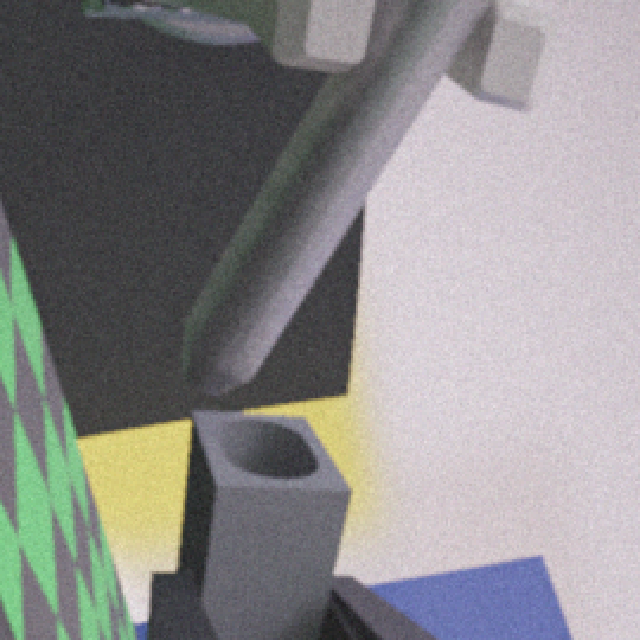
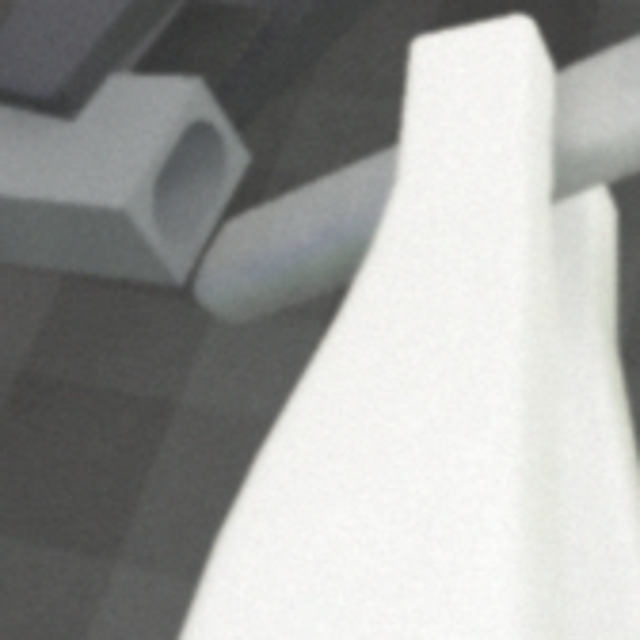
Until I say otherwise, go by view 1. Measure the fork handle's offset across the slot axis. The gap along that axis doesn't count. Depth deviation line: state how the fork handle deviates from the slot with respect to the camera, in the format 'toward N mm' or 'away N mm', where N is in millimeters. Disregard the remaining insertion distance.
away 7 mm
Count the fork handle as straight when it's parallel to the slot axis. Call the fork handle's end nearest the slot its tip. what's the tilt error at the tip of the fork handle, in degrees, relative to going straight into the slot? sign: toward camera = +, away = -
-3.2°
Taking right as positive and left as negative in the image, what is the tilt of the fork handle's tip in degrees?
-24.0°
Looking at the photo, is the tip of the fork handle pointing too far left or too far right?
It's pointing too far left.
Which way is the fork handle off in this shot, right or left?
It's off to the left.
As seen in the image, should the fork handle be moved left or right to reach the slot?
Right
